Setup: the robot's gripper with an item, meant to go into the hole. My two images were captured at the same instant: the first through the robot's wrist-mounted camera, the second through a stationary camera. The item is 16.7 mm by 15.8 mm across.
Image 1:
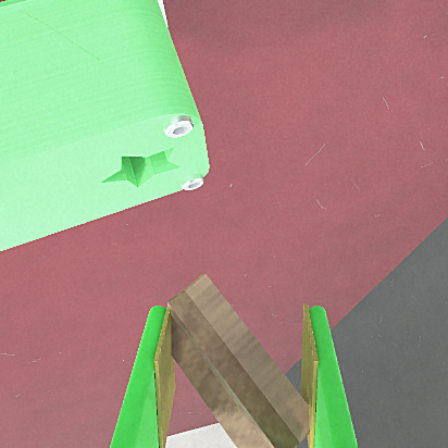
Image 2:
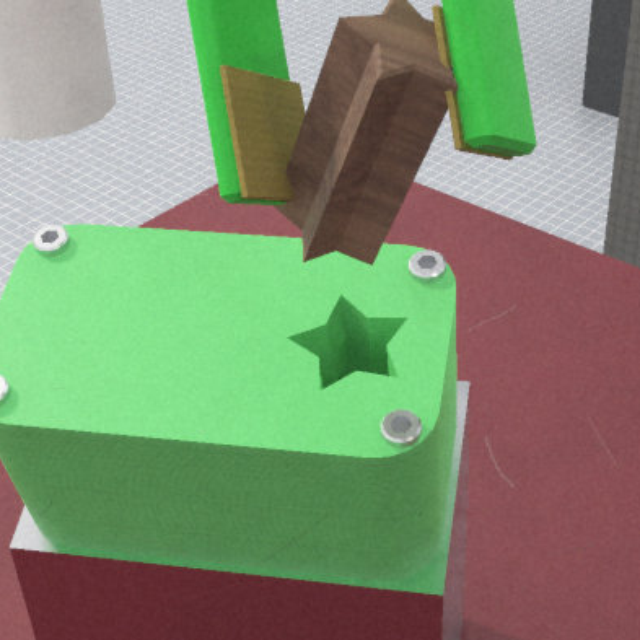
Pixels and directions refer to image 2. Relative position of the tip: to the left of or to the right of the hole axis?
Left

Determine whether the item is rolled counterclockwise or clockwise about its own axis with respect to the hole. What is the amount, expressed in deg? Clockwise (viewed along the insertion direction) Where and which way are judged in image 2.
0°

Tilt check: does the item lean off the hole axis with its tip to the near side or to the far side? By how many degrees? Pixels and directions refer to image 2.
Far side, 7°

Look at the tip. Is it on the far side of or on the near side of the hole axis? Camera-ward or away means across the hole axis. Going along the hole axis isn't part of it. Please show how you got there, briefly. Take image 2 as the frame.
Image 2: tip at (330, 226), hole at (350, 342)
Image 1: tip at (180, 296), hole at (143, 168)
Let g be the gap along the axis, d the offset away from image 2's camera, and s the offset to the right in image 2
s ≈ -1.1 mm
In image 2 it looks 17.1 mm out along the axis: 0.63 g + 0.78 d = 17.1
In image 1 it looks 30.0 mm out along the axis: 0.91 g - 0.39 d - 0.12 s = 30.0
Solving: g = 31.4 mm, d = -3.4 mm
So: Near side

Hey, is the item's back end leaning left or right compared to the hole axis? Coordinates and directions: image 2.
Right
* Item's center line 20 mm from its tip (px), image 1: (237, 372)
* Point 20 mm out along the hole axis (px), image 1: (165, 245)
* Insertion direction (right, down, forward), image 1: [-0.34, -0.83, 0.43]
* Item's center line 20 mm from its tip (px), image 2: (369, 133)
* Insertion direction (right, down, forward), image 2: [0.08, 0.60, 0.80]
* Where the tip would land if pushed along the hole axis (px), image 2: (346, 359)
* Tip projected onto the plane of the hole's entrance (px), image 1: (145, 174)
